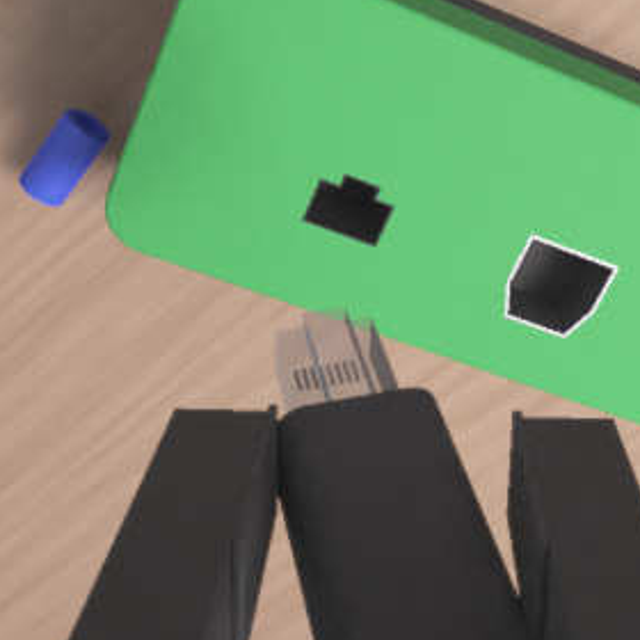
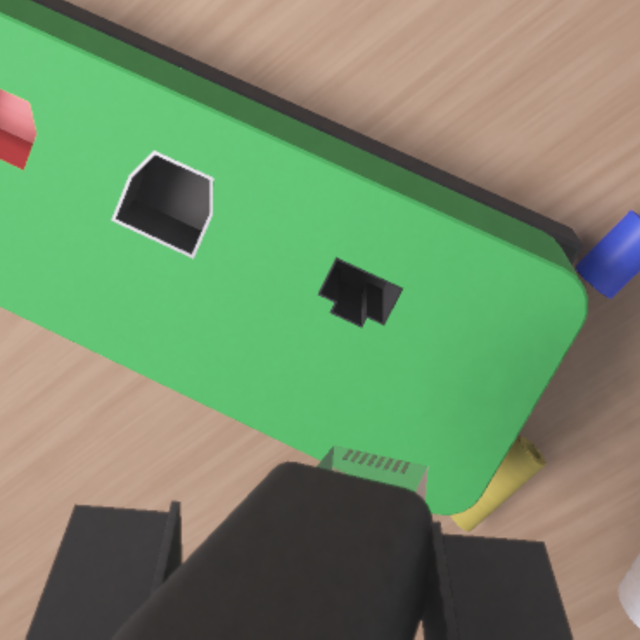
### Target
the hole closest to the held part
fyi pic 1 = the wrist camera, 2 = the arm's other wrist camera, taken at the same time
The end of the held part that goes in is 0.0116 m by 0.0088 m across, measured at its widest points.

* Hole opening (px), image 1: (348, 213)
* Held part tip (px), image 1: (322, 342)
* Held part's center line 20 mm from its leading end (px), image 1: (365, 471)
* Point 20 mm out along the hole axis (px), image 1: (350, 270)
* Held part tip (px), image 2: (378, 481)
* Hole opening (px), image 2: (360, 291)
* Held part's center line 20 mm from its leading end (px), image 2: (332, 557)
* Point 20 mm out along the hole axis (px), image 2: (356, 344)
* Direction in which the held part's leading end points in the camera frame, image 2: [0.38, 0.03, 0.92]
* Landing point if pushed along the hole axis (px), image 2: (379, 315)
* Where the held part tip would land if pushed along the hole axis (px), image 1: (325, 189)
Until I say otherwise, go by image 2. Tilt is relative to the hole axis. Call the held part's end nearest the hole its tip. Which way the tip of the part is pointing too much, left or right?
It points too much to the right.
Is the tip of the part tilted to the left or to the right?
The tip is tilted to the right.
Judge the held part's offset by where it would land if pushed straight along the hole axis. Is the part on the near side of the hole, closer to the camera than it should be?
No
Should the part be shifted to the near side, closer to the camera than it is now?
Yes
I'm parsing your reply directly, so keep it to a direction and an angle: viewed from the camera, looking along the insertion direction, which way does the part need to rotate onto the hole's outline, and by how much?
clockwise 22°
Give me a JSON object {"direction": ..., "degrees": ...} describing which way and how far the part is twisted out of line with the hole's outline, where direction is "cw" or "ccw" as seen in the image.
{"direction": "ccw", "degrees": 22}
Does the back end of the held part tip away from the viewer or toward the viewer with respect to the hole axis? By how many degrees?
13 degrees toward
